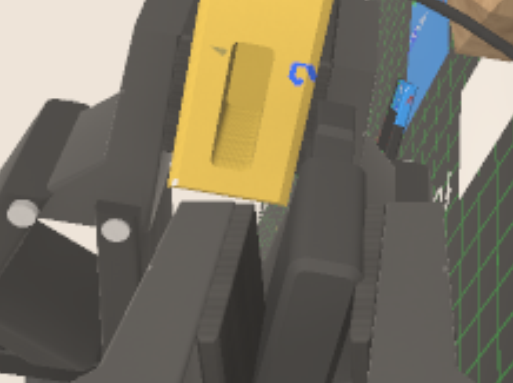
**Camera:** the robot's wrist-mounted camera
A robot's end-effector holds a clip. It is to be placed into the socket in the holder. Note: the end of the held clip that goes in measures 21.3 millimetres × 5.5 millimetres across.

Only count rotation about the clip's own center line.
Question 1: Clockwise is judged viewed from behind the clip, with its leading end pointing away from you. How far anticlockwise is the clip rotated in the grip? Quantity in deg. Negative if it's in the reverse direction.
-16

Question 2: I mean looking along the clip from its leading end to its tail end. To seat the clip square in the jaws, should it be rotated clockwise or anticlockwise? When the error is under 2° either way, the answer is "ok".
Clockwise
